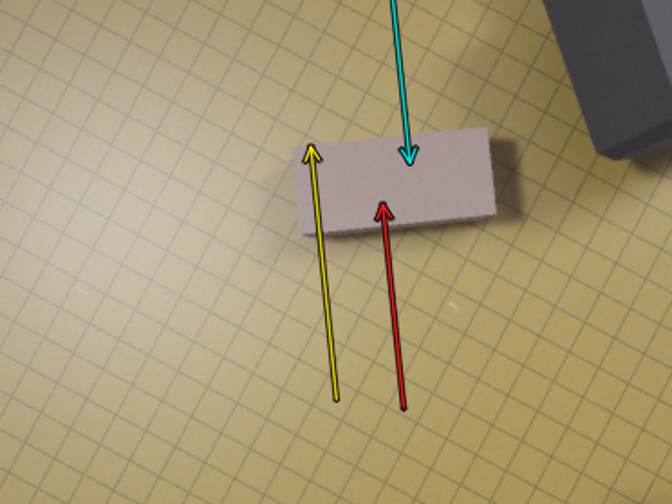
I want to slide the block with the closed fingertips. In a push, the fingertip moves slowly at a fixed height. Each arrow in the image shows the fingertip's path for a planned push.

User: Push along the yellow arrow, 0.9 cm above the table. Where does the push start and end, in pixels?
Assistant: From (336, 400) to (310, 146)

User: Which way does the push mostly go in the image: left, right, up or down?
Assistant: up

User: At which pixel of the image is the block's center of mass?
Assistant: (395, 184)

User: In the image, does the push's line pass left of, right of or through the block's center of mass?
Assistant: Left of it

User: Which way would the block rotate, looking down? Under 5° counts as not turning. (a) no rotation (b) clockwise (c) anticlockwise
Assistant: b
